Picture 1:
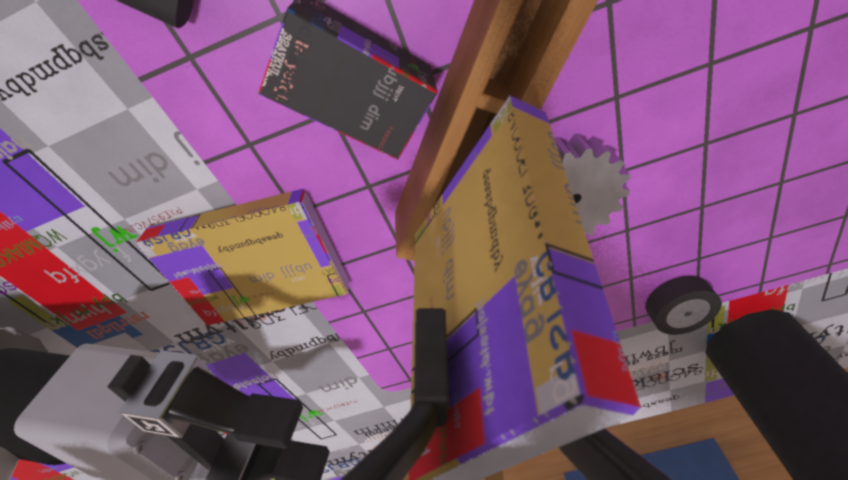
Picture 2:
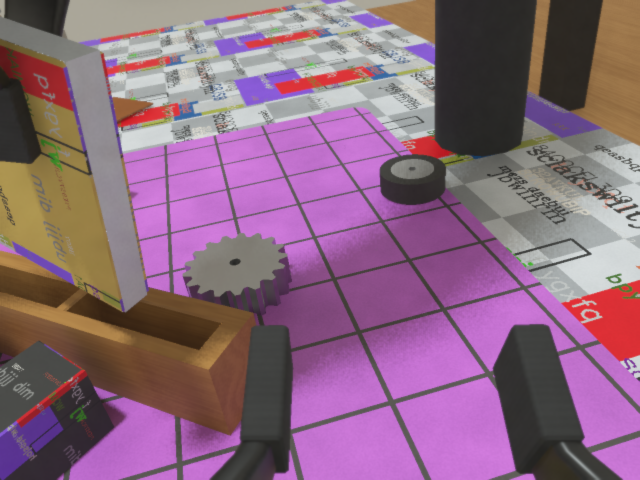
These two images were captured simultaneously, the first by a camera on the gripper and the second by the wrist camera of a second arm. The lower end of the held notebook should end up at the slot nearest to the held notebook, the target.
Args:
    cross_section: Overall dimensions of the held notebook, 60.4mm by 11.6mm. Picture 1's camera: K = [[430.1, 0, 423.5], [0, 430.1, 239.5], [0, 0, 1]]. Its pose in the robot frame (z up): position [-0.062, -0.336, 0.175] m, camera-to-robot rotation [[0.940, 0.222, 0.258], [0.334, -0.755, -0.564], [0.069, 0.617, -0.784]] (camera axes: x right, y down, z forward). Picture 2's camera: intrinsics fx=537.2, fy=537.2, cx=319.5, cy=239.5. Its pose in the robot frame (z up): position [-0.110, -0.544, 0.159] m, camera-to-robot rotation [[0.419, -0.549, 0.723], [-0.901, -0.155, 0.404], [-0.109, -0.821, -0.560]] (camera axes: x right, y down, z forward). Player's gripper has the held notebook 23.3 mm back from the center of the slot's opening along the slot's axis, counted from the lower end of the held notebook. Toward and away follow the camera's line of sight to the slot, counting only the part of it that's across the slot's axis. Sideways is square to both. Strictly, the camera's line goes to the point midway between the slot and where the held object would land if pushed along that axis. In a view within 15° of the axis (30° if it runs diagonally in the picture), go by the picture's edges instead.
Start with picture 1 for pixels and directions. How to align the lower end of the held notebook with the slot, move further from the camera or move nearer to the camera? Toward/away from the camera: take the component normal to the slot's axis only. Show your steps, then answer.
Picture 1: leading end at (471, 179), slot at (460, 188)
Picture 2: leading end at (71, 267), slot at (140, 315)
Let g be the gap along the axis, d the offset away from picture 1's camera, and s the offset to the right in picture 1
s ≈ 4.4 mm
In picture 1 it looks -1.9 mm out along the axis: 0.54 g + 0.84 d - 0.02 s = -1.9
In picture 2 it looks 24.2 mm out along the axis: 0.8 g - 0.18 d + 0.57 s = 24.2
Solving: g = 23.3 mm, d = -17.1 mm
Answer: Further

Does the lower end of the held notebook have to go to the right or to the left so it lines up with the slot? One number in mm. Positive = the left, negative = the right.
4.4

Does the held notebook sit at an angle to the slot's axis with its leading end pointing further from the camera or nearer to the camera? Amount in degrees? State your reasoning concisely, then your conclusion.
Leading end at (471, 179)
50 mm back along its center line: (484, 317)
If it were straight, that would be at (505, 292)
The difference has a component of 22.4 px further from the camera
At about 2.9 px/mm, that's 22.4 / 2.9 = 7.7 mm
Its back end leans asin(7.7 / 50) = 9° that way, so its leading end points nearer to the camera
Answer: 9° nearer

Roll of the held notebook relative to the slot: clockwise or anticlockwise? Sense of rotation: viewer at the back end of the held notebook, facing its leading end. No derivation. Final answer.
Clockwise

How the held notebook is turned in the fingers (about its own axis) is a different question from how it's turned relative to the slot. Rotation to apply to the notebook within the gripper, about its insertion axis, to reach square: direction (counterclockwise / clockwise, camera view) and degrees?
counterclockwise, 26°

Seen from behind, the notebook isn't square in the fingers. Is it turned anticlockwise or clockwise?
clockwise

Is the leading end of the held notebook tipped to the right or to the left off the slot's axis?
Right
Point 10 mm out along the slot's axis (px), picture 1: (464, 203)
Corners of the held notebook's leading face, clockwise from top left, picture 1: (511, 96), (541, 110), (442, 239), (418, 232)
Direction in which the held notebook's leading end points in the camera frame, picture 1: [0.01, -0.75, 0.66]
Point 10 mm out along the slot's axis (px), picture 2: (131, 294)
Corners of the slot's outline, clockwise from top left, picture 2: (65, 309), (91, 287), (221, 321), (198, 348)
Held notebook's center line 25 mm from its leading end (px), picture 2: (53, 209)
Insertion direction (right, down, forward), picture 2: [0.11, 0.82, 0.56]
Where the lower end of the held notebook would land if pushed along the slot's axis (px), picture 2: (94, 317)
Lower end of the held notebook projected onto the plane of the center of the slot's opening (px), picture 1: (461, 146)
